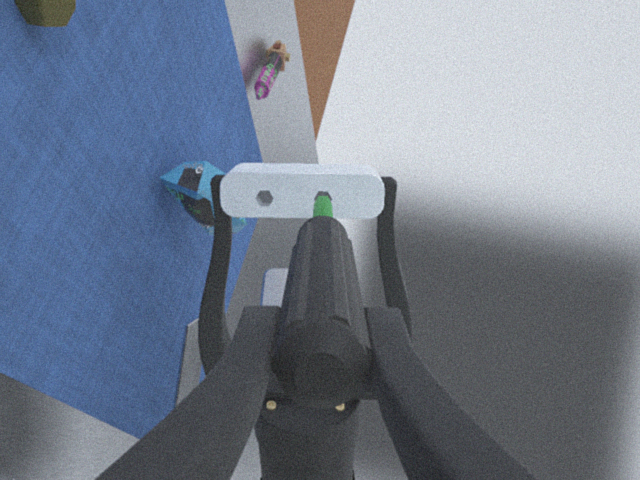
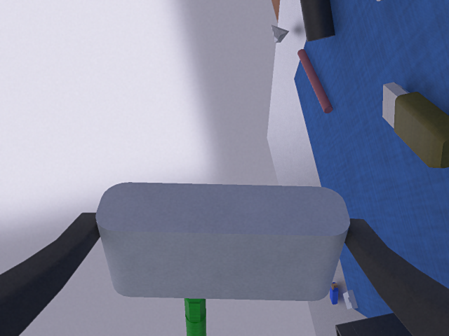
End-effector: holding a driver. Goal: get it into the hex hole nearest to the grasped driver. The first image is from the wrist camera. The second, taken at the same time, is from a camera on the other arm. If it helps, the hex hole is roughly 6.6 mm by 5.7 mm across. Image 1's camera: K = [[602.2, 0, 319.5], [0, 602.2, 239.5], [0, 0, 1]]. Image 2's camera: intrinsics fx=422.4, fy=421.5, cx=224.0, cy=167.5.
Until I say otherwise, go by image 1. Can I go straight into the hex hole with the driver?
Yes. It's lined up and straight, so push it straight in.
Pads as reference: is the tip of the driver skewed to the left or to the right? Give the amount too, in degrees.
0 deg
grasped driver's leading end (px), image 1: [322, 203]
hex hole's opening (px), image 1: [323, 199]
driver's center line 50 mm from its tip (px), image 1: [322, 240]
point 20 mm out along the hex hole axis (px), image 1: [322, 210]
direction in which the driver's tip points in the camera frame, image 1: [0.01, -0.25, 0.97]
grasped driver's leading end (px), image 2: [194, 294]
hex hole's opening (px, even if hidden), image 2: [193, 276]
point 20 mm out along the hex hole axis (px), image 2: [195, 316]
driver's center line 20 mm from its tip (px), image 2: [196, 331]
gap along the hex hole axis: 8 mm
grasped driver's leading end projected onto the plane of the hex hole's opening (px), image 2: [194, 276]
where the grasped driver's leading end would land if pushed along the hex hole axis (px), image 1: [322, 199]
